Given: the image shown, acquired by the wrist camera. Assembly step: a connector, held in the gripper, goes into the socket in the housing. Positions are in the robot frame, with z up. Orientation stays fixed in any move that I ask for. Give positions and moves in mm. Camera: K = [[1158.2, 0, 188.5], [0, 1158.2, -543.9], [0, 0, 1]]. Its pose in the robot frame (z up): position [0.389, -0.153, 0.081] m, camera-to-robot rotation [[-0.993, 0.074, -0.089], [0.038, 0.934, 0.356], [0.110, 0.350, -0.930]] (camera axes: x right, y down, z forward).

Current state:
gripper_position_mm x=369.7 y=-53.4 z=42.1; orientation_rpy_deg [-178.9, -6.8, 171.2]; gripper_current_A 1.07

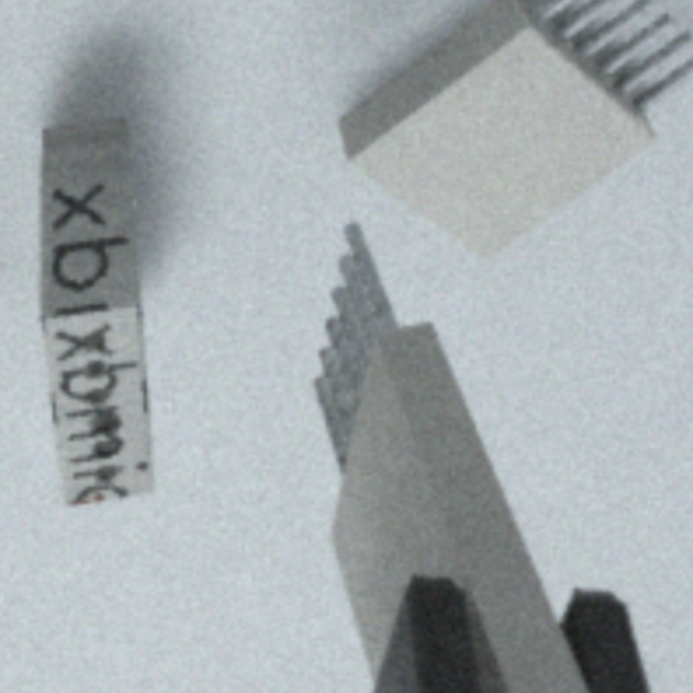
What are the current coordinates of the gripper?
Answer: x=369.7 y=-53.4 z=42.1
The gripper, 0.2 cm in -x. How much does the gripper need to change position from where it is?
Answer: x=-2.0 y=0.0 z=0.0
